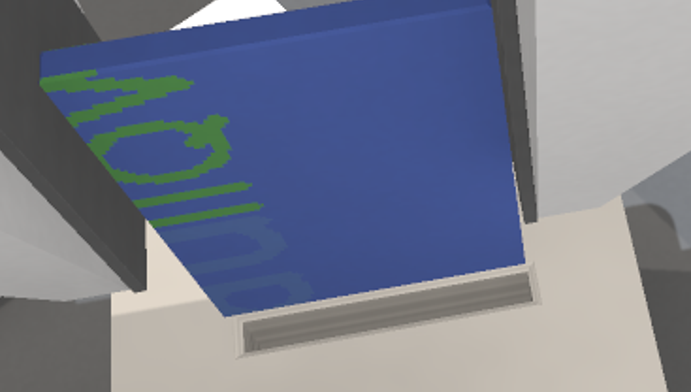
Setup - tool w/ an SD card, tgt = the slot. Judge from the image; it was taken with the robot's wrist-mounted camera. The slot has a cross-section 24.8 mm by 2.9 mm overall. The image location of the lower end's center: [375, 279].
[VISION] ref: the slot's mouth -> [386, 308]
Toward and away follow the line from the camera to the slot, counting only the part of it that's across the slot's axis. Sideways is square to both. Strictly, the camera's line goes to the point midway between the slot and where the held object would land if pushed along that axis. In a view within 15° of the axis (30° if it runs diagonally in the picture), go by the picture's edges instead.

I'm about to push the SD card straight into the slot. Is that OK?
Yes. It's lined up and straight, so push it straight in.
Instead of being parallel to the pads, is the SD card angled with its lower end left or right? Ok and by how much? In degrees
0.0 deg
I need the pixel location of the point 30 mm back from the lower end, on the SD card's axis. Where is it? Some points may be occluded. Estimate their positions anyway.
[275, 50]
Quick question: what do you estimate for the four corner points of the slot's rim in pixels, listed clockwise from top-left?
[240, 319], [527, 268], [532, 298], [241, 350]
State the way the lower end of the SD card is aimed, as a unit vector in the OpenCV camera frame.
[0.03, 0.44, 0.90]
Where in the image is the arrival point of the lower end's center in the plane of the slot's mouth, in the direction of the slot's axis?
[388, 310]
